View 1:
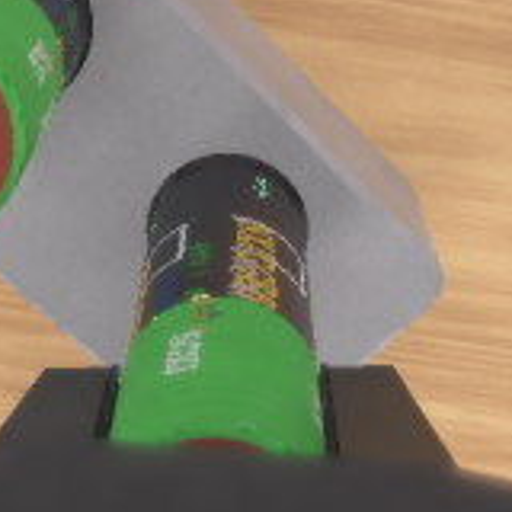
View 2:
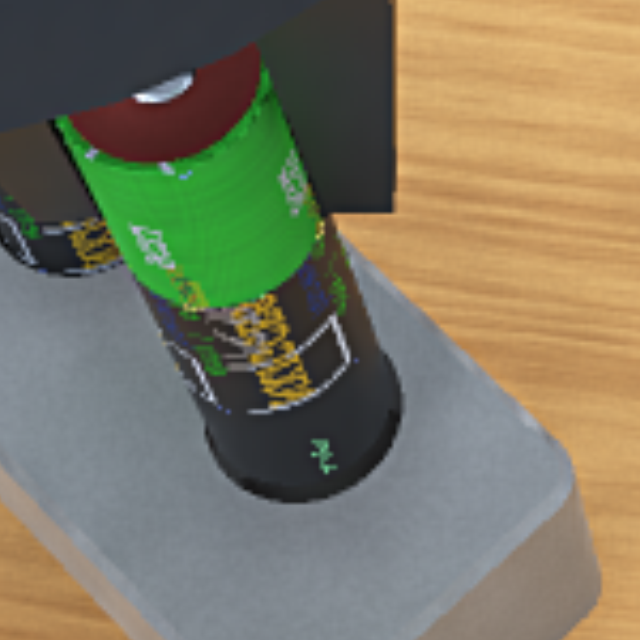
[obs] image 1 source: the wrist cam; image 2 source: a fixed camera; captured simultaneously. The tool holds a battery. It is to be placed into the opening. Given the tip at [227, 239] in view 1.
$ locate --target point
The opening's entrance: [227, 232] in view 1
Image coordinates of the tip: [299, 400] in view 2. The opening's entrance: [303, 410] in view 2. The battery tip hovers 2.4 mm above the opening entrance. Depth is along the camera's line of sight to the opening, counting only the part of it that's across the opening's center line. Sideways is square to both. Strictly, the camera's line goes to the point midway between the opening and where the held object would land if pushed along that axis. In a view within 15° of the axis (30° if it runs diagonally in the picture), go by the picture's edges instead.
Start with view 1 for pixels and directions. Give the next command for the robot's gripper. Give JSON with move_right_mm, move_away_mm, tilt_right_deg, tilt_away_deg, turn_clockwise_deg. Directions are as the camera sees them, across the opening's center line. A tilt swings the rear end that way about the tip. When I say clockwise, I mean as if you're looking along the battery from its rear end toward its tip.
{"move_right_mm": 0.0, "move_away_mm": 0.0, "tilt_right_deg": 0, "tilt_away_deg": 0, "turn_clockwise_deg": 0}
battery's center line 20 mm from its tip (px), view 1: [224, 304]
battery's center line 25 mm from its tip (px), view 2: [252, 288]
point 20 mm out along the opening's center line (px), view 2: [266, 323]
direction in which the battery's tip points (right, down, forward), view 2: [0.06, 0.50, 0.86]
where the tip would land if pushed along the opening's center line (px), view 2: [303, 410]
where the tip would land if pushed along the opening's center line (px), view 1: [227, 232]
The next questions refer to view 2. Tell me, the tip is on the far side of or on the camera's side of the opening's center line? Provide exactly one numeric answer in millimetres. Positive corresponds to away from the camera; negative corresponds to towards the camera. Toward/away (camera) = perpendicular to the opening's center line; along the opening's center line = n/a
0
